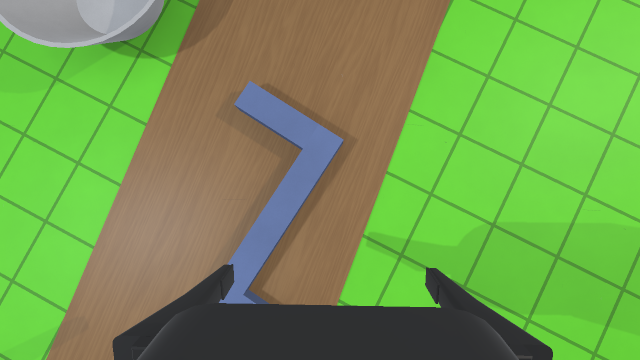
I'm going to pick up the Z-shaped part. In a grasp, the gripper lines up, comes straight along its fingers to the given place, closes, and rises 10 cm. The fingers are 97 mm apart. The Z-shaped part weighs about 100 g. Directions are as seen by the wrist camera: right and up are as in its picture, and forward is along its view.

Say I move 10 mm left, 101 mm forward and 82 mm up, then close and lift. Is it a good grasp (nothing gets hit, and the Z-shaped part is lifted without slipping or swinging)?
Yes
